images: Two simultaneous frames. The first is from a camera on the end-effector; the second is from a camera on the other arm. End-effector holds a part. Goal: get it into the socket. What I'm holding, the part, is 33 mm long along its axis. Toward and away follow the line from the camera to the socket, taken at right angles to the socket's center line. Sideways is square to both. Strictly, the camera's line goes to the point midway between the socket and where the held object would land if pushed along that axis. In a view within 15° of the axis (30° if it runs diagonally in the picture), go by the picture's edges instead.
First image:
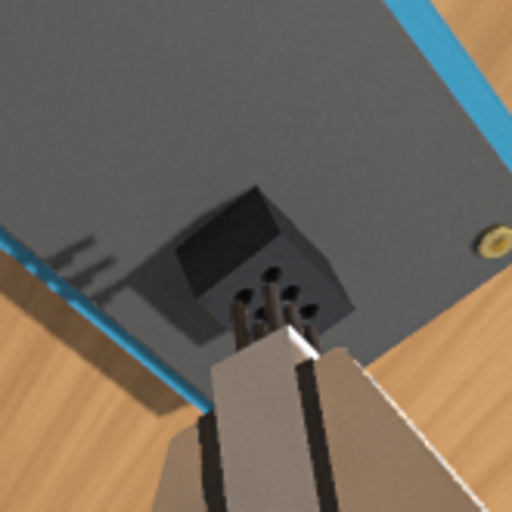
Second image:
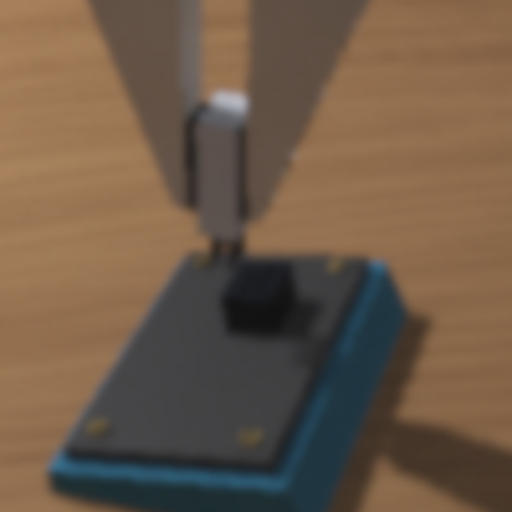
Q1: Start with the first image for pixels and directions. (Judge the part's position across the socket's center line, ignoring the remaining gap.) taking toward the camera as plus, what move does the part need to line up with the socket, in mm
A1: -8 mm

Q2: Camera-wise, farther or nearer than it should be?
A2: Nearer

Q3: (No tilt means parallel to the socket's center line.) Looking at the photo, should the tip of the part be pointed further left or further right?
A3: It should be pointed further left.

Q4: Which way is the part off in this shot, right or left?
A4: It's off to the left.
